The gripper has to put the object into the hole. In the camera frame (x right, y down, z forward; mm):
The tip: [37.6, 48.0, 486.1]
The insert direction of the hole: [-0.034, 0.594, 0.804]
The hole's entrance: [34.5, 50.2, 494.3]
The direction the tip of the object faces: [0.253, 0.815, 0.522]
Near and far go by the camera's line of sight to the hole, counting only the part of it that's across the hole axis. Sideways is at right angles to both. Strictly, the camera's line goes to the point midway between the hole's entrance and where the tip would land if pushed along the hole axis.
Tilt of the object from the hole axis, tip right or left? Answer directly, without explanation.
Right
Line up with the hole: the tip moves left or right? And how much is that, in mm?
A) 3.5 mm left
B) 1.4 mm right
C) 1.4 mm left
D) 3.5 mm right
A
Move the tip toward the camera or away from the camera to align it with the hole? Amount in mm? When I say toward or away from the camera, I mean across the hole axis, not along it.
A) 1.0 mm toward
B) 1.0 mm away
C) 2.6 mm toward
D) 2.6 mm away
D
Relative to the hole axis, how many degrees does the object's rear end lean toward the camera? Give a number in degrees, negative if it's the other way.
-17.5
